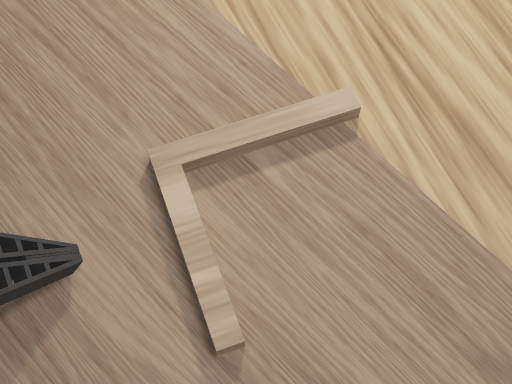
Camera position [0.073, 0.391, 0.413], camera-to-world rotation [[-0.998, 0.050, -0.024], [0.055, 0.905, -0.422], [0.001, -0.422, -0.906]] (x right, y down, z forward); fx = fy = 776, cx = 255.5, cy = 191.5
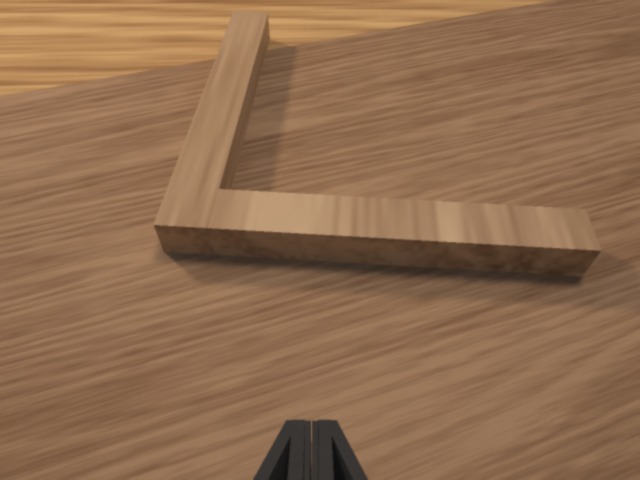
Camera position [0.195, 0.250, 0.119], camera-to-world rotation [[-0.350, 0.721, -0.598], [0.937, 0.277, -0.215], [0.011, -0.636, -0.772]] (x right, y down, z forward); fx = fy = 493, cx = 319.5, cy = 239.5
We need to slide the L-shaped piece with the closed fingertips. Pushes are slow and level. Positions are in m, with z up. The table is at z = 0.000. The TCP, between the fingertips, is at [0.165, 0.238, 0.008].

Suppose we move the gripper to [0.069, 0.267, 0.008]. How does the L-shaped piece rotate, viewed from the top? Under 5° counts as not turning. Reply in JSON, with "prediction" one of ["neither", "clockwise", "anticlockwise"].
{"prediction": "anticlockwise"}

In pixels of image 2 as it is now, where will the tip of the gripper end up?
[503, 189]

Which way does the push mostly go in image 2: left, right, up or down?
up

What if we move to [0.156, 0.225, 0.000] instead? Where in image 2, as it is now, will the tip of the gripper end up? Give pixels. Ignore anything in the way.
[272, 406]
